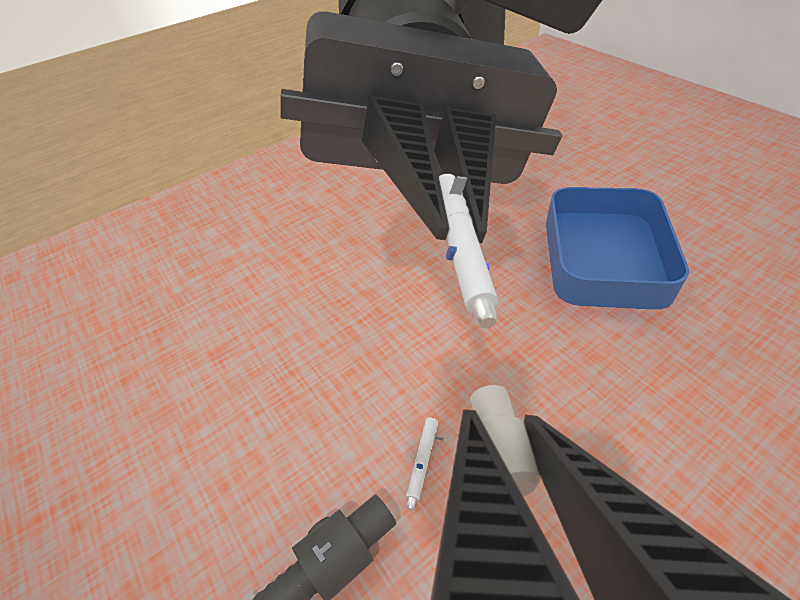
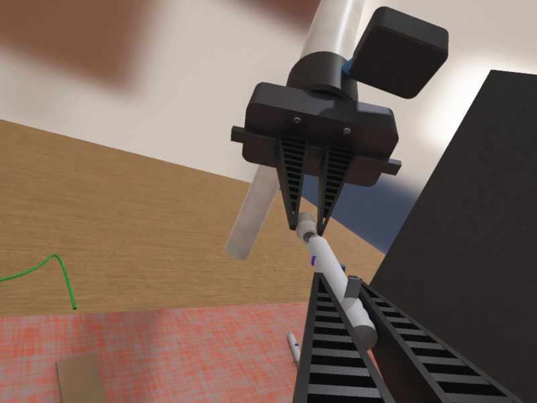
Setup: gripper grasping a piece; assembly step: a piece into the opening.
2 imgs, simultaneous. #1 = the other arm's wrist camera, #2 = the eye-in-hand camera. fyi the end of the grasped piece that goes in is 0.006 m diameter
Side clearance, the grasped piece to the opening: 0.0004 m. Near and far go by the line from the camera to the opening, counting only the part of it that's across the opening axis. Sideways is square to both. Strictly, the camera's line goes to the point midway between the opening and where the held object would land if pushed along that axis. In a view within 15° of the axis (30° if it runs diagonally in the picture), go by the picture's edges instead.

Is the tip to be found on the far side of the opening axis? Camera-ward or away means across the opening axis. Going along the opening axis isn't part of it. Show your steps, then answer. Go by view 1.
View 1: tip at (487, 323), opening at (489, 395)
View 2: tip at (314, 239), opening at (309, 237)
Let g be the gap along the axis, d the offset away from view 1's camera, and s the offset to the right in view 1
s ≈ 4.7 mm
In view 1 it looks 18.5 mm out along the axis: 0.86 g - 0.51 d + 0.01 s = 18.5
In view 2 it looks 2.1 mm across the axis (right is positive): -0.83 d - 0.56 s = 2.1
Solving: g = 18.1 mm, d = -5.7 mm
Answer: No
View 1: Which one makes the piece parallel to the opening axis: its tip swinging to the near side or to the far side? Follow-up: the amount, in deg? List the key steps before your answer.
Tip at (487, 323)
50 mm back along its center line: (453, 210)
If it were straight, that would be at (455, 213)
The difference has a component of 3.8 px to the near side
At about 2.37 px/mm, that's 3.8 / 2.37 = 1.6 mm
Its back end leans asin(1.6 / 50) = 2° that way, so its tip points to the far side
Answer: Near side, 2°
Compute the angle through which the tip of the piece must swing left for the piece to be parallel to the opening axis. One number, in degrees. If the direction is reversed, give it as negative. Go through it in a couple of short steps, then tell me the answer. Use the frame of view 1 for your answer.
Tip at (487, 323)
50 mm back along its center line: (453, 210)
If it were straight, that would be at (455, 213)
The difference has a component of 0.9 px left
At about 2.97 px/mm, that's 0.9 / 2.97 = 0.3 mm
Its back end leans asin(0.3 / 50) = 0° that way
Answer: 0
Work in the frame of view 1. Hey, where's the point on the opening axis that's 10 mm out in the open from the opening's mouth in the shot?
(480, 363)
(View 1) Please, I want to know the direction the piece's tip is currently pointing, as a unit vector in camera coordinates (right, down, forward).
[0.11, 0.73, -0.67]
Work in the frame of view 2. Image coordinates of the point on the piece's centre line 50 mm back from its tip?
(345, 304)
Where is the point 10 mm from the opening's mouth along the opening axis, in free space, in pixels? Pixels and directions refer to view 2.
(312, 246)
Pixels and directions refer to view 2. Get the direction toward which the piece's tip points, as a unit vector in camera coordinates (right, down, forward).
[-0.05, -0.29, 0.95]
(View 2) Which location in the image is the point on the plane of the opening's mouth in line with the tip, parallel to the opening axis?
(309, 224)
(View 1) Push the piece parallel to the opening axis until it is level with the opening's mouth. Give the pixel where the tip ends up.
(504, 379)
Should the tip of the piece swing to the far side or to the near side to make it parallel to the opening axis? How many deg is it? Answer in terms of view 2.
Near side, 1°
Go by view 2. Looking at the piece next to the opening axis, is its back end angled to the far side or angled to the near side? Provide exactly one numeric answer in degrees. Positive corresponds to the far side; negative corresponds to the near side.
-1
